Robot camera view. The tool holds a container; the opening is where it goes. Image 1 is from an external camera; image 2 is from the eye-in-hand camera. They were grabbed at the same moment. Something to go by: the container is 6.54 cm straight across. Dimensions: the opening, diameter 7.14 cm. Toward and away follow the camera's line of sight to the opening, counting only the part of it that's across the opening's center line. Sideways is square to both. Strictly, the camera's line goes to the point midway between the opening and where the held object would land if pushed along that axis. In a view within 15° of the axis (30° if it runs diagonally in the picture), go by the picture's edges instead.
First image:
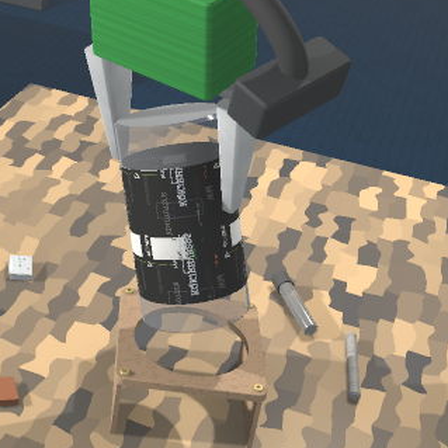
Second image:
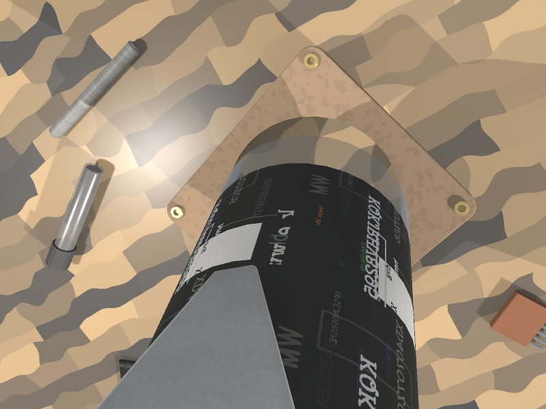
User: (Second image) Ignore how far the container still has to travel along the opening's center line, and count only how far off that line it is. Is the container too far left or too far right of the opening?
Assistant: right

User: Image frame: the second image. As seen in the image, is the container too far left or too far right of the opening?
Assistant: Too far right

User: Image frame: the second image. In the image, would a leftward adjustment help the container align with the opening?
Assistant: Yes

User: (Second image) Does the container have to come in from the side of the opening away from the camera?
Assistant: No

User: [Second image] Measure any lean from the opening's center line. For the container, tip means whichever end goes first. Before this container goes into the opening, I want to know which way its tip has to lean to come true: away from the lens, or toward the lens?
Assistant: Away from the lens

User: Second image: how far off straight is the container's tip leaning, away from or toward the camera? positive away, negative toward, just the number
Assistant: -18°

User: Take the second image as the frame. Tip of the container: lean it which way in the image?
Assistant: Right
